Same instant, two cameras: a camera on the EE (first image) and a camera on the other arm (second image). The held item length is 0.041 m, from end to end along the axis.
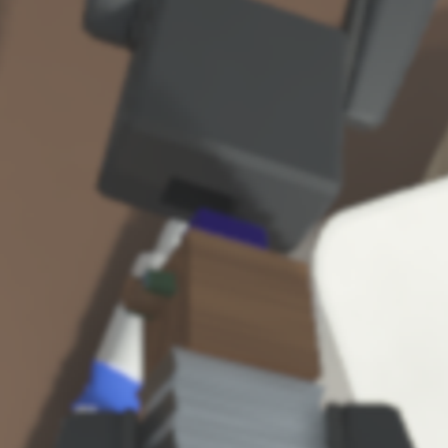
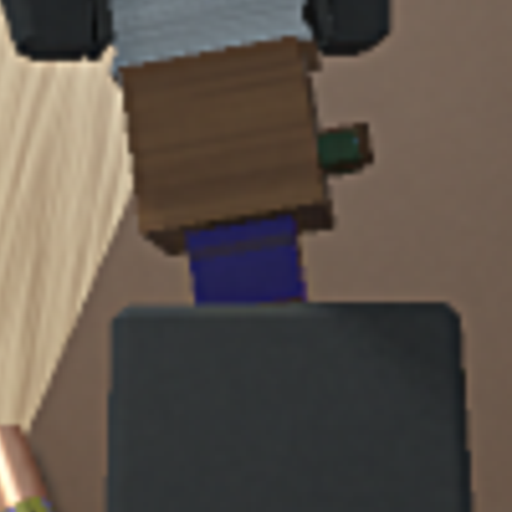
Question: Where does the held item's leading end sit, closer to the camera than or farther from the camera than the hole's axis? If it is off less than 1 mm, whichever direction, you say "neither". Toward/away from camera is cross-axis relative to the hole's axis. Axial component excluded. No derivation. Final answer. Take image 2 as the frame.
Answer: farther

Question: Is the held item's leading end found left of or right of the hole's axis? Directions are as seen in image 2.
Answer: left

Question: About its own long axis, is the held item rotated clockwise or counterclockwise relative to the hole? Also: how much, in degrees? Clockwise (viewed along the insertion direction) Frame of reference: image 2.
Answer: clockwise, 7.4°

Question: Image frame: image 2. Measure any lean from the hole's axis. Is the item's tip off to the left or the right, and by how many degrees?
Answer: The right, 7.8°

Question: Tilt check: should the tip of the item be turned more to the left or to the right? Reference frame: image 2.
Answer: left

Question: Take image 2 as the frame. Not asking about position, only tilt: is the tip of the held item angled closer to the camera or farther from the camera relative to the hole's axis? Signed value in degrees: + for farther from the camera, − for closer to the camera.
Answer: +4.9

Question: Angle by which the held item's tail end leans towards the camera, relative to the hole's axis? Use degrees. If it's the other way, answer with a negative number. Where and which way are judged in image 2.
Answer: +4.9
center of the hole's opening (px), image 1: (200, 201)
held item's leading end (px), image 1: (222, 230)
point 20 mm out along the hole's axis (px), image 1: (176, 344)
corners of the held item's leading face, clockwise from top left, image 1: (200, 208), (263, 227), (243, 251), (181, 233)
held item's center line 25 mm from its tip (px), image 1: (231, 417)
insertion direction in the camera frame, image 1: [0.14, -0.70, 0.70]
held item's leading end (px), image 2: (253, 308)
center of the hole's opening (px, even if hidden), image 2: (297, 326)
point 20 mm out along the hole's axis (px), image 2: (293, 106)
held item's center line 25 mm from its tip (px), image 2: (214, 38)
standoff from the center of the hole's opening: 2.0 mm
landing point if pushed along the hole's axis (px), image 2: (253, 331)
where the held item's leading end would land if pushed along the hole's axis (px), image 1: (223, 217)
